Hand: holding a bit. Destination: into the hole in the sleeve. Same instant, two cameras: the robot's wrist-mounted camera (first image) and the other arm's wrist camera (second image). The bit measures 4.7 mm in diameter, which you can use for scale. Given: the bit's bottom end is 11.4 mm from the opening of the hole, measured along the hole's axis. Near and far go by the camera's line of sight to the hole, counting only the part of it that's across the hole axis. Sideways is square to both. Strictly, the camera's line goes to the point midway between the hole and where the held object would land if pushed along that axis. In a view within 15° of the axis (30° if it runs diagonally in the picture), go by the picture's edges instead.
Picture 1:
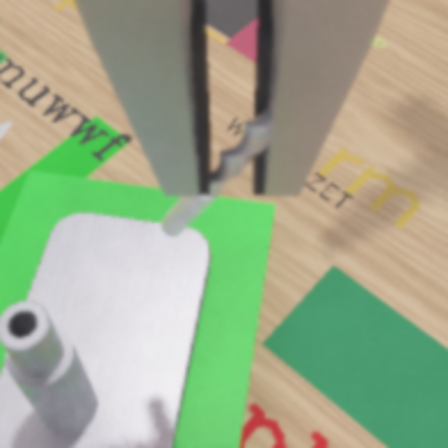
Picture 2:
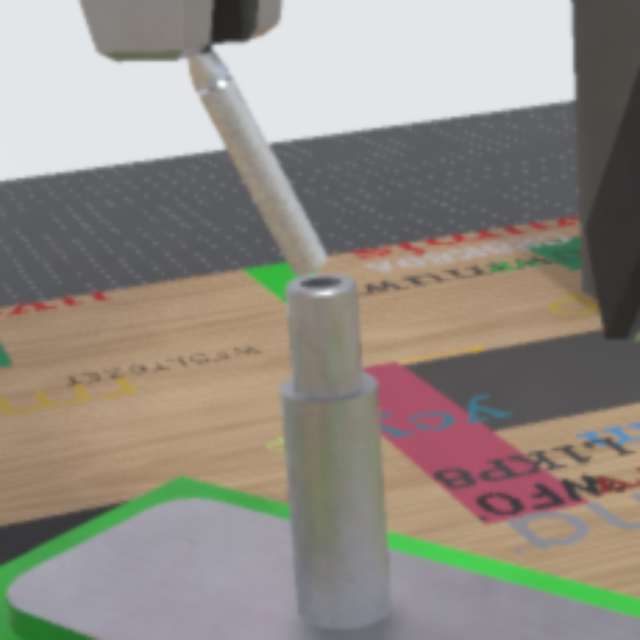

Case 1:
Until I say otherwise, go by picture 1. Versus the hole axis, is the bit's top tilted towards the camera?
yes
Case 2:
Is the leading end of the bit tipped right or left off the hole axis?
left
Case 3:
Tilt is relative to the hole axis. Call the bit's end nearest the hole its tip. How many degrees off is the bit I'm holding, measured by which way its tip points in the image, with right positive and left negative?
-11°
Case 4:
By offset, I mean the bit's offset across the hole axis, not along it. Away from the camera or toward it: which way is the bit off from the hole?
away
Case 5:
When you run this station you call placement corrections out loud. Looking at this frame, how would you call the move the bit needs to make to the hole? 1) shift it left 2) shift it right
1
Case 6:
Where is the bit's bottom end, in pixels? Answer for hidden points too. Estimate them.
(171, 226)
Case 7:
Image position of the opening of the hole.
(22, 324)
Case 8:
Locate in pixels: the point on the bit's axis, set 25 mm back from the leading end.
(205, 188)
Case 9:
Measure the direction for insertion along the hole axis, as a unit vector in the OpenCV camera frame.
[0.00, 0.60, 0.80]
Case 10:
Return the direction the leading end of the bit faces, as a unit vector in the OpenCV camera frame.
[-0.30, 0.34, 0.89]
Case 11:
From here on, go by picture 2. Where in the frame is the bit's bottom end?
(311, 267)
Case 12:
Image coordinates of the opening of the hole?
(320, 282)
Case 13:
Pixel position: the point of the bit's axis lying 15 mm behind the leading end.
(257, 164)
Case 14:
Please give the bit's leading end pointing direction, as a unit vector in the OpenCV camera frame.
[0.46, 0.83, 0.33]
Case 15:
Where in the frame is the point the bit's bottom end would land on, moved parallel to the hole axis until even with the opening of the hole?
(318, 355)
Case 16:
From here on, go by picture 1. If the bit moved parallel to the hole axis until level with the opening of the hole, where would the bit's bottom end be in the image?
(175, 254)
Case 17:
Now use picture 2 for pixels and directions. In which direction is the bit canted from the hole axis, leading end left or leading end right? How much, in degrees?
22 degrees right
